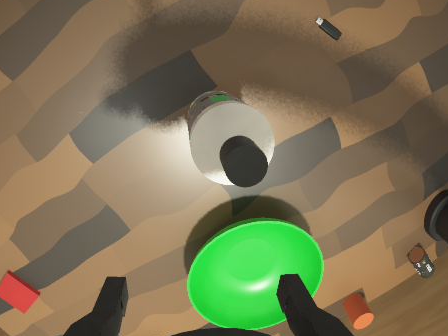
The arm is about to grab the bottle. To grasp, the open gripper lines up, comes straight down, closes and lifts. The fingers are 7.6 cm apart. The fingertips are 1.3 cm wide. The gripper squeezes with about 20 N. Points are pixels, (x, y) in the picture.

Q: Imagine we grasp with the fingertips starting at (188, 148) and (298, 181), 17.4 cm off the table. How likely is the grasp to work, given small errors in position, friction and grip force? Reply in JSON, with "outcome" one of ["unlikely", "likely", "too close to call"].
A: {"outcome": "too close to call"}
